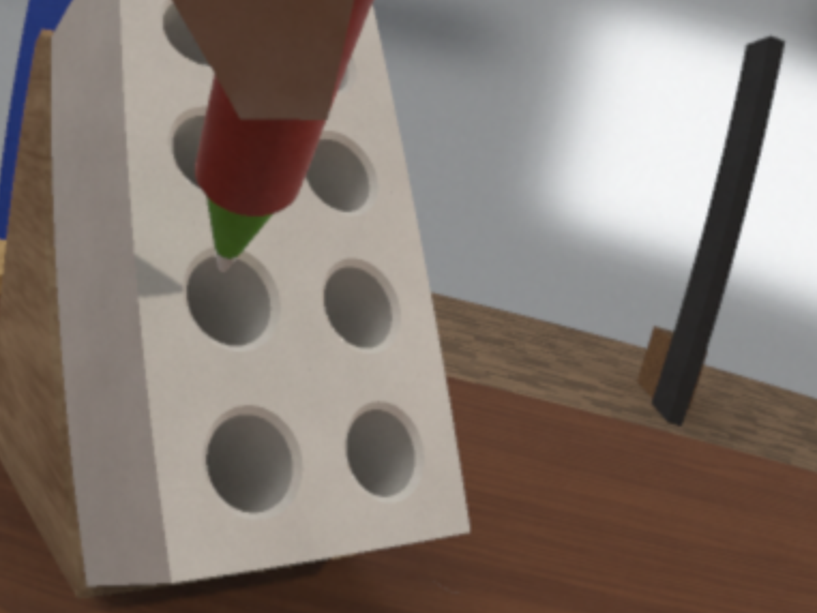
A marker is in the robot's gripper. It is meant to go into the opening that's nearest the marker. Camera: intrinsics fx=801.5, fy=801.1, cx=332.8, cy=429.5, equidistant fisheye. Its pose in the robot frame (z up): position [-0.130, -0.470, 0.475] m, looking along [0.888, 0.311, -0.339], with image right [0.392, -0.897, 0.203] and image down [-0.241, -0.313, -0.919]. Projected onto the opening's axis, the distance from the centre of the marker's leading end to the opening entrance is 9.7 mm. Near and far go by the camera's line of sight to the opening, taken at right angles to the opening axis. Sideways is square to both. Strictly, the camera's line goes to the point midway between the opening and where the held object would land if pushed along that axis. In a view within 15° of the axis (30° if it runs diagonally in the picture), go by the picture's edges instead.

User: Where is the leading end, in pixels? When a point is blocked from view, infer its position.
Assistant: [222, 268]
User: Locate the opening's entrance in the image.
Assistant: [233, 297]
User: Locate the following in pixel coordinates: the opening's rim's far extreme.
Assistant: [264, 275]
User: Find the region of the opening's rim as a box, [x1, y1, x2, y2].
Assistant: [189, 252, 274, 343]
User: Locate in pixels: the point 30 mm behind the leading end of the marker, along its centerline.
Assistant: [252, 159]
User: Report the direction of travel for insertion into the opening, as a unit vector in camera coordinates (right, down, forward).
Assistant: [-0.58, 0.18, 0.79]
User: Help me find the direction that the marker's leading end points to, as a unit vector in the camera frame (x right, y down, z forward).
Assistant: [-0.26, 0.38, 0.89]
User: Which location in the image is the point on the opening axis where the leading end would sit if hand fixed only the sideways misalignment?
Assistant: [258, 281]
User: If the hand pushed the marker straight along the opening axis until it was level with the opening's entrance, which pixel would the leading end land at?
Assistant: [198, 285]
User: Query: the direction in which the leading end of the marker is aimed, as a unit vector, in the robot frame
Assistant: [0.59, 0.39, -0.70]
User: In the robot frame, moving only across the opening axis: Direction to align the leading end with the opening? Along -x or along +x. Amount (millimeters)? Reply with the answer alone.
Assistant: +x, 5.7 mm
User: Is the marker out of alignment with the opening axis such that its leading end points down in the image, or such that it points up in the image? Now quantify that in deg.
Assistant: down, 21 degrees
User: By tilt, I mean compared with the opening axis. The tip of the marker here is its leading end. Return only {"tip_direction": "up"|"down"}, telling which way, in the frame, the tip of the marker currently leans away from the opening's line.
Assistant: {"tip_direction": "down"}
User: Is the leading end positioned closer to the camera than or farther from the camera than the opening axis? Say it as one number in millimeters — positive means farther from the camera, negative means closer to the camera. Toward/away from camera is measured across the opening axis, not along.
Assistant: -5.1
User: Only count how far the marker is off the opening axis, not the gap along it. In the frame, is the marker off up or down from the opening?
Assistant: up
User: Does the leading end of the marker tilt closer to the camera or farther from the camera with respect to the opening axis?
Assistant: farther
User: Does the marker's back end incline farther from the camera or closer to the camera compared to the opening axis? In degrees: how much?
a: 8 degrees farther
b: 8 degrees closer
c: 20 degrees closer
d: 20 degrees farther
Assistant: b
